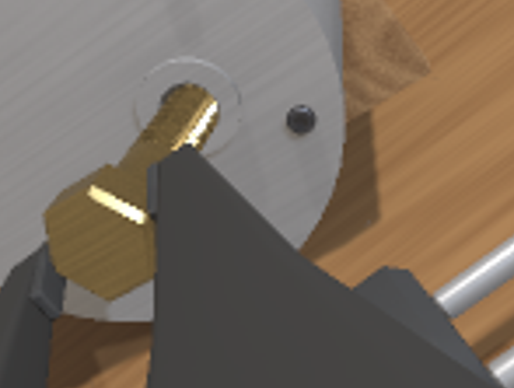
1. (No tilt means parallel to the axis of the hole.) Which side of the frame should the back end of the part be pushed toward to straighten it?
Right
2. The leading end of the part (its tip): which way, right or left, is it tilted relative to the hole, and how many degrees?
Right, 8°
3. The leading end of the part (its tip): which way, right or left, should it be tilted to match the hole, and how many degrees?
Left, 8°
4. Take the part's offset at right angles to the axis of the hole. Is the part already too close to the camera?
Yes
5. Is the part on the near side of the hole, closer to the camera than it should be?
Yes
